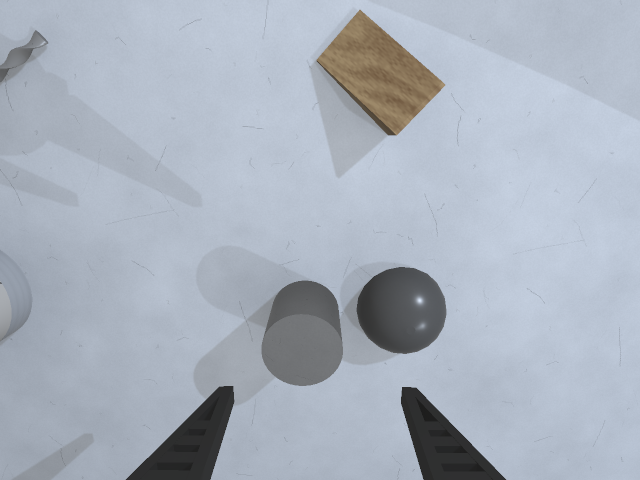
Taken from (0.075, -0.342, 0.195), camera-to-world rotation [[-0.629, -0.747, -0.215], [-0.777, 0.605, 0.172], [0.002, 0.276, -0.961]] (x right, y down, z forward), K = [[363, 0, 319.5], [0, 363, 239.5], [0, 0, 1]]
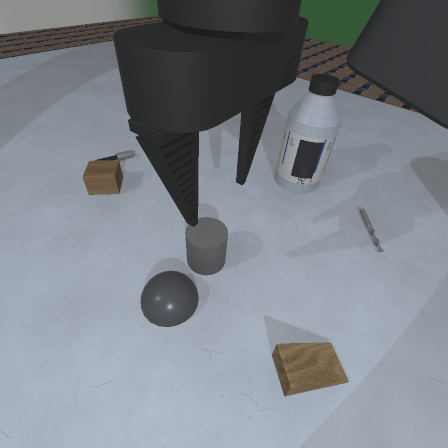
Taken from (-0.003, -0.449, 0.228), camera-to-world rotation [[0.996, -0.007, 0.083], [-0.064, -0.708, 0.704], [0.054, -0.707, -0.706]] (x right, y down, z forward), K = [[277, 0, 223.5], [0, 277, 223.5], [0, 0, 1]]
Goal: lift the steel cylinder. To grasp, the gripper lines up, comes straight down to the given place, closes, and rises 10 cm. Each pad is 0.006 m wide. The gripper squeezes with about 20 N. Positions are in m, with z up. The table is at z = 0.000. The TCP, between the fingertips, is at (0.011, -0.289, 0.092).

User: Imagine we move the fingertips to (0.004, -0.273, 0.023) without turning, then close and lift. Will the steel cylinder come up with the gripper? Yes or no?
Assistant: Yes

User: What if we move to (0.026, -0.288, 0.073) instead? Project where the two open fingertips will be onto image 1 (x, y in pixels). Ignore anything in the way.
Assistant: (216, 335) and (365, 335)

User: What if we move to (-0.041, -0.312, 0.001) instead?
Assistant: (356, 325) and (449, 326)
